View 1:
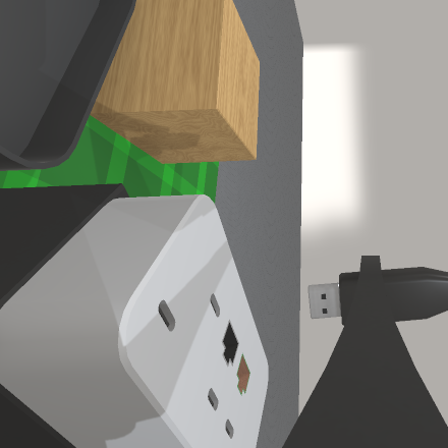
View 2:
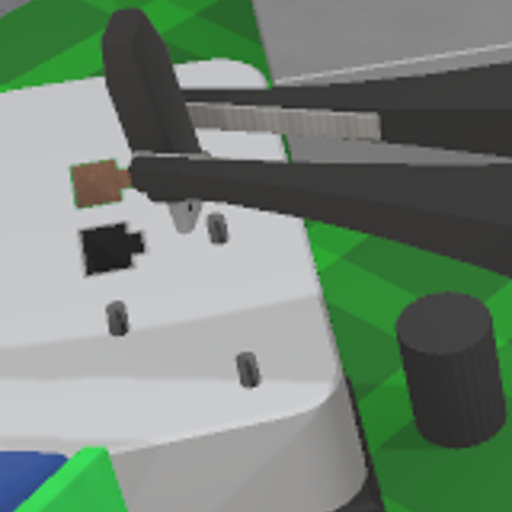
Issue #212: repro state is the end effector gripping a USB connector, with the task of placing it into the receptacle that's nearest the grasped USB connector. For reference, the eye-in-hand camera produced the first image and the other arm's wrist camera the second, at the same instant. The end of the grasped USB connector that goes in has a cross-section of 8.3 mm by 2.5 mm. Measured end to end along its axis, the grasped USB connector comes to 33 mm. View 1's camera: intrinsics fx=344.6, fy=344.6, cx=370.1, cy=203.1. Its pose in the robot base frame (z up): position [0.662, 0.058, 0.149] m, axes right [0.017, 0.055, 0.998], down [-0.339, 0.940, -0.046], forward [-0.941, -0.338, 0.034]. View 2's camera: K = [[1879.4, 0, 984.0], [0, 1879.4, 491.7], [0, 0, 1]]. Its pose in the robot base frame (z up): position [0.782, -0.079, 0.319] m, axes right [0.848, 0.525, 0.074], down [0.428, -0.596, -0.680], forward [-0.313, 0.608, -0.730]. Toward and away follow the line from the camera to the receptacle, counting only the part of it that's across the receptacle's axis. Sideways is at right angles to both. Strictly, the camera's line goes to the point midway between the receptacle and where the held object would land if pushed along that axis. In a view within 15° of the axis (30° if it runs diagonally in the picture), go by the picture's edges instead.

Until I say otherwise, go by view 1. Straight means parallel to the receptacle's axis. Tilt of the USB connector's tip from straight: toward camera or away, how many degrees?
Toward, 1.9°
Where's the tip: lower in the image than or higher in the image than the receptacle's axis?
higher
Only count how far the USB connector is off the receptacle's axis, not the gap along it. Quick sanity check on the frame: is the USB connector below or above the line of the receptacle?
Above
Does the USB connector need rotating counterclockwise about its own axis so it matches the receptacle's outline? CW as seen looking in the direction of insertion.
yes
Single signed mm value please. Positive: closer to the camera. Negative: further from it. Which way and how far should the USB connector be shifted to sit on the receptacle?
1.2
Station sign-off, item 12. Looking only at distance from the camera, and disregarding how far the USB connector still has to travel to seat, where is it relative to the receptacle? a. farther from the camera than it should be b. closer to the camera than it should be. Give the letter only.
a
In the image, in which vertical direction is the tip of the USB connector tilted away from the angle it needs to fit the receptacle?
Down
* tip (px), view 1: (309, 302)
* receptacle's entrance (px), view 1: (167, 316)
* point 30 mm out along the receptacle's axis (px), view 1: (303, 308)
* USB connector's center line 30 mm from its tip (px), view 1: (438, 291)
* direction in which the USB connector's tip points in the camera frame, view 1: [-1.00, 0.06, -0.07]
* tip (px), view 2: (190, 217)
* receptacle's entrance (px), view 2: (248, 369)
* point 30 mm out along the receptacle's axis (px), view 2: (204, 221)
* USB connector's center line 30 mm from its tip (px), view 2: (128, 42)
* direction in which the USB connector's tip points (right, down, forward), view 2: [-0.03, 0.68, 0.74]
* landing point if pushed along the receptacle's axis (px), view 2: (236, 371)
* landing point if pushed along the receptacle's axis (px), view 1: (170, 309)
